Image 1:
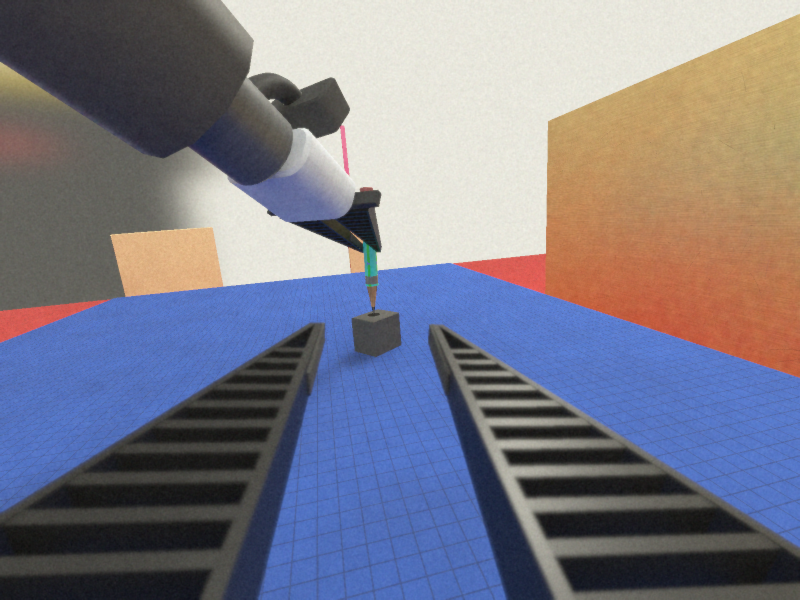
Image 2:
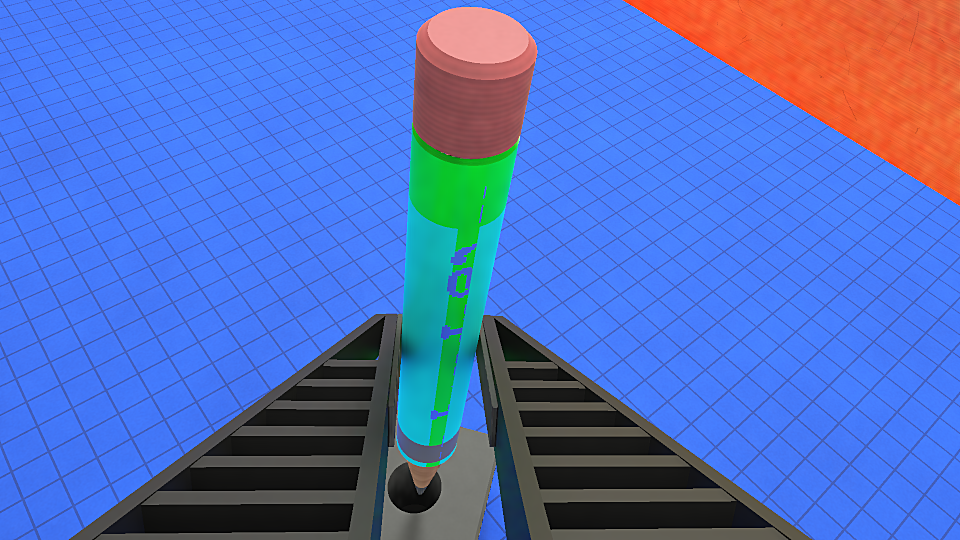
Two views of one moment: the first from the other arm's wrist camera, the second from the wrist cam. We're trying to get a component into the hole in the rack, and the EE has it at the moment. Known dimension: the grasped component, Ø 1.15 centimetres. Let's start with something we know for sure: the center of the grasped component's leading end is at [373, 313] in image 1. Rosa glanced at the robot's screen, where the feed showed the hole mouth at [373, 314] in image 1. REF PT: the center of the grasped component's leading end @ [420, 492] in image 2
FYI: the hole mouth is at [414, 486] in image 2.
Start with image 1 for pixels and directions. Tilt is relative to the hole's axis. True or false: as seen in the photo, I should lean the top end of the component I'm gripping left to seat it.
True
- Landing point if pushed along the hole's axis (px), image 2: [420, 495]
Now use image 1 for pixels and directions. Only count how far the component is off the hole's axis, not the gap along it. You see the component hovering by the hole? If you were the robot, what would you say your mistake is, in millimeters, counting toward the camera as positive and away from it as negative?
+2.4 mm
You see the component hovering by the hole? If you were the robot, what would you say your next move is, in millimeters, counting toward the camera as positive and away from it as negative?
-2.4 mm
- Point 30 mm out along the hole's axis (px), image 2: [415, 424]
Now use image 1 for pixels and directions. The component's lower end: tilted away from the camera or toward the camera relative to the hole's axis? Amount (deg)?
Away, 1°
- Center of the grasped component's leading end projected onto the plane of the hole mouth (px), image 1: [373, 315]
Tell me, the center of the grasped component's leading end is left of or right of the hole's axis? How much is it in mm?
Right, 0.1 mm
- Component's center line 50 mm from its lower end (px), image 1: [370, 259]
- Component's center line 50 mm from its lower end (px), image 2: [435, 375]
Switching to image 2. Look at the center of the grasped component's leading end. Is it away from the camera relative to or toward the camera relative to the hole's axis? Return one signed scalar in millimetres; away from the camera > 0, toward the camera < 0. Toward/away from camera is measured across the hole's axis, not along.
-2.0
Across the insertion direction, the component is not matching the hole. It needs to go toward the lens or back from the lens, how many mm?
Back from the lens, 2.0 mm.
